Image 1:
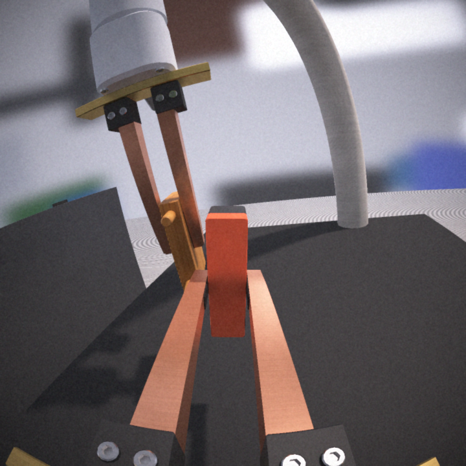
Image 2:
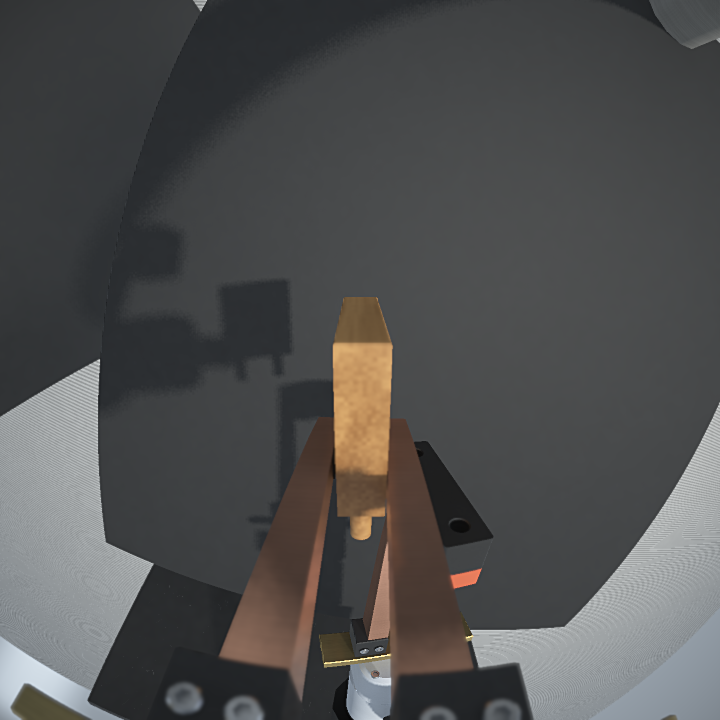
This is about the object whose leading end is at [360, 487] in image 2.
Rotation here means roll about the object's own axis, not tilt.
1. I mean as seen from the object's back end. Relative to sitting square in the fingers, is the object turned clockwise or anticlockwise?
anticlockwise
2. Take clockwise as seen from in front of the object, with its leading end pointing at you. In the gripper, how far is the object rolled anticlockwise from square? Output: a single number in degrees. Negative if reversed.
-2
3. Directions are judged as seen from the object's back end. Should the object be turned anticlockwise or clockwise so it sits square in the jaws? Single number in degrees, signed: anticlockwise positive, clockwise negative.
-2
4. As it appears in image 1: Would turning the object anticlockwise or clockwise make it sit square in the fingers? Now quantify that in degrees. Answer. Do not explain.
2 degrees anticlockwise
